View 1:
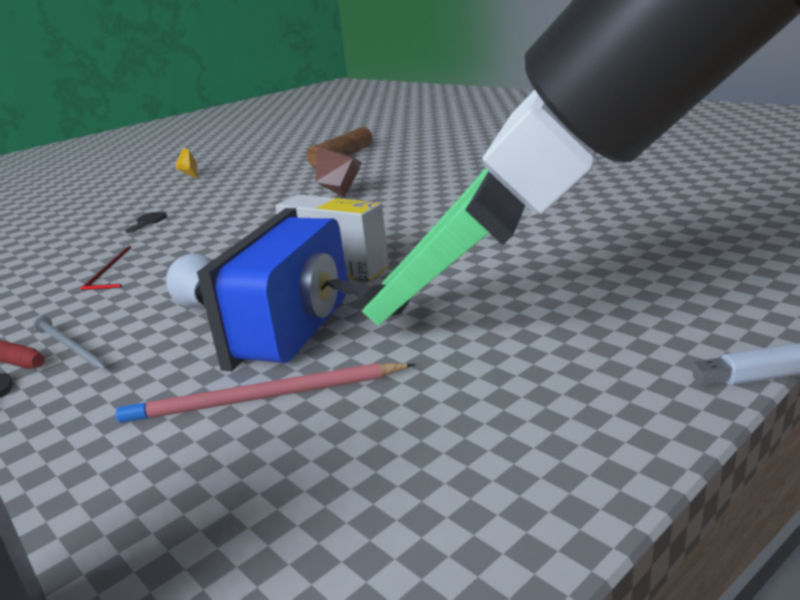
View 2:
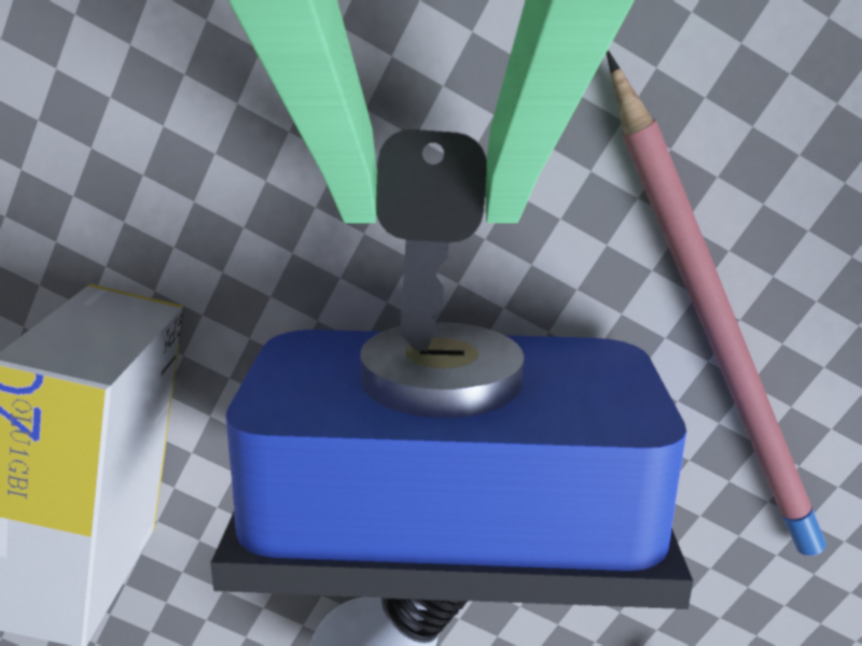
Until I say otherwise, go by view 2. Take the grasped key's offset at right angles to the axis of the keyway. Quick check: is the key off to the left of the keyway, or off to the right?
It's off to the left.
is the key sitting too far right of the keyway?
no
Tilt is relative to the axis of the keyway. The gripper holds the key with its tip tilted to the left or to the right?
The tip is tilted to the left.
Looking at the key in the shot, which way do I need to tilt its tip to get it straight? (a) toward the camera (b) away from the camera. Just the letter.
b
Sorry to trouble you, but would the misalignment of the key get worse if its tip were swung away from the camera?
No
